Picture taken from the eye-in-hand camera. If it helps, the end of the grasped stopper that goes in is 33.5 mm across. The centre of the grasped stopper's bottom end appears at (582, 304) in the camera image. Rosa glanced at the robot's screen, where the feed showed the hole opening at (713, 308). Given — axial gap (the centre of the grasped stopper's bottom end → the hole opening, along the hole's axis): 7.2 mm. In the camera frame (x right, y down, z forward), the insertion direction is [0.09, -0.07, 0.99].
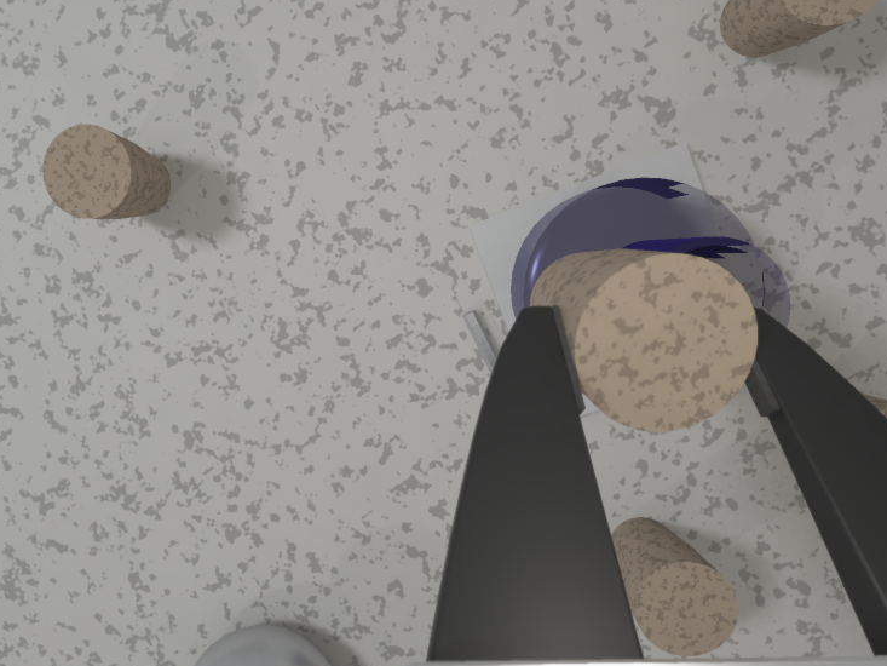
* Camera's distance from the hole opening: 17.5 cm
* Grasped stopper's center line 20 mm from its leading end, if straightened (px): (607, 313)
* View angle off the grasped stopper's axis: 25 deg

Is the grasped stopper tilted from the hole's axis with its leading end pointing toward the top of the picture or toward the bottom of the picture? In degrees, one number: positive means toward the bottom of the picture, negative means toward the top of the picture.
-4

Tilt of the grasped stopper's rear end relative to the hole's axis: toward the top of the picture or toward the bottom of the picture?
Down
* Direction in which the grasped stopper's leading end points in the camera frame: [-0.02, -0.16, 0.99]

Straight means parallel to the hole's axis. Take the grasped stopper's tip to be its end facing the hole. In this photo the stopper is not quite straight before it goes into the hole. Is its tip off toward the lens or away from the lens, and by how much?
Toward the lens, 8°

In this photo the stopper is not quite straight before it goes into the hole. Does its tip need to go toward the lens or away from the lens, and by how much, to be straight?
Away from the lens, 8°
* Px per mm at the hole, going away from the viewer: 3.8
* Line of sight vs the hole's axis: 27 deg

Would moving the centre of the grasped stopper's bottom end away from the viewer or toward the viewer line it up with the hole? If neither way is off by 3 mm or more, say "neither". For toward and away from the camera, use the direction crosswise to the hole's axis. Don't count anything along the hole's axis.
Away

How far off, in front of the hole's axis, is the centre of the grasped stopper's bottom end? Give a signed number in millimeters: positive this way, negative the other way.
36
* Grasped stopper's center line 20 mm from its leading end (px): (617, 321)
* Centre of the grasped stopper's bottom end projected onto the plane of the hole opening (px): (574, 302)
